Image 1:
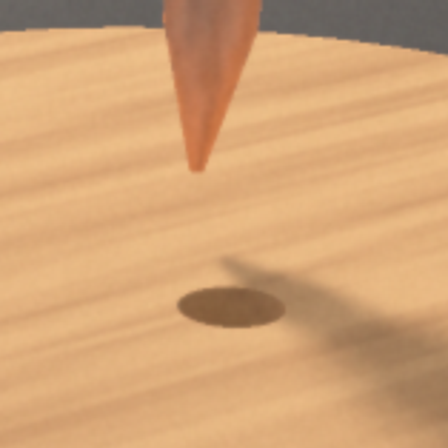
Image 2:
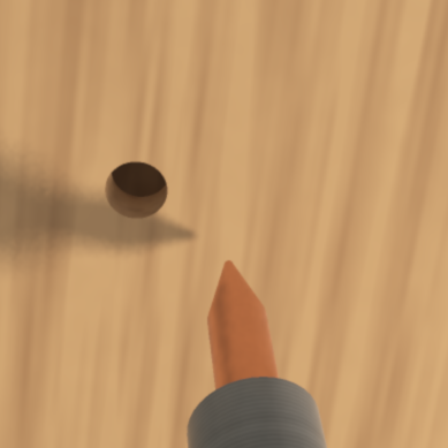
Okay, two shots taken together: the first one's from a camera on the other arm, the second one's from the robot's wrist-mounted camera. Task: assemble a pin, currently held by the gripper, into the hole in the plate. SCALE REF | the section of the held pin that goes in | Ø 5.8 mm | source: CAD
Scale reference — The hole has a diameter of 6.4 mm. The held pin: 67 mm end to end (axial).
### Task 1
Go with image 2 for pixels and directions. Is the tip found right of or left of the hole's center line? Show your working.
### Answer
Tip at (228, 263), hole at (136, 190)
Gap along the axis ≈ 4.1 mm
Pushed straight in, it lands at (228, 246)
Its miss has a component of 97.4 px right
Scale that way ≈ 9.58 px/mm
Offset = 97.4 / 9.58 = 10.2 mm
Final answer: Right
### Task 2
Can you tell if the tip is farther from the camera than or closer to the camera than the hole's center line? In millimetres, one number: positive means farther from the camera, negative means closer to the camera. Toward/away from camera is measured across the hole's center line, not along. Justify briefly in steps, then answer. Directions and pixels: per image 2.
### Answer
Image 2: tip at (228, 263), hole at (136, 190)
Image 1: tip at (196, 171), hole at (231, 307)
Let g be the gap along the axis, d the offset away from image 2's camera, and s the offset to the right in image 2
s ≈ 10.2 mm
In image 2 it looks 5.6 mm out along the axis: 0.39 g + 0.92 d - 0.1 s = 5.6
In image 1 it looks 7.9 mm out along the axis: 0.93 g + 0.24 d + 0.28 s = 7.9
Solving: g = 4.0 mm, d = 5.5 mm
Final answer: 5.5
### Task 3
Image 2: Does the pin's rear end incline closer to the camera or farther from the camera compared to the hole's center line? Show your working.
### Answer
Tip at (228, 263)
20 mm back along its center line: (250, 402)
If it were straight, that would be at (227, 365)
The difference has a component of 38.1 px farther from the camera
At about 9.96 px/mm, that's 38.1 / 9.96 = 3.8 mm
Its rear end leans asin(3.8 / 20) = 11° that way, so its tip points closer to the camera
Final answer: Farther
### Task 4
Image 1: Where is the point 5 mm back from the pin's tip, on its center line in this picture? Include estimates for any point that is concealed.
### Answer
(204, 87)
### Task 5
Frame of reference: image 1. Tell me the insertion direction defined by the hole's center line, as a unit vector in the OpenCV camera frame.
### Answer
[-0.05, 0.83, 0.56]
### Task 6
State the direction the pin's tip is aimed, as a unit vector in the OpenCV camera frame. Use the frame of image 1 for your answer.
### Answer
[-0.12, 0.92, 0.37]
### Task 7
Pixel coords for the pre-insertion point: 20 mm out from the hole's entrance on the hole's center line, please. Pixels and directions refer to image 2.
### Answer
(117, 277)
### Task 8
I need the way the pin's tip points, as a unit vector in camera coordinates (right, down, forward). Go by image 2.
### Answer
[-0.21, -0.51, 0.83]
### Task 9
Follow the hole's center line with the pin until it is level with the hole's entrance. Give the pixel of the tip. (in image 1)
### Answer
(194, 236)
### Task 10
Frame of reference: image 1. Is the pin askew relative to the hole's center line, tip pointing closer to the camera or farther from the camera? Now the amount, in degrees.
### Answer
Closer, 12 deg
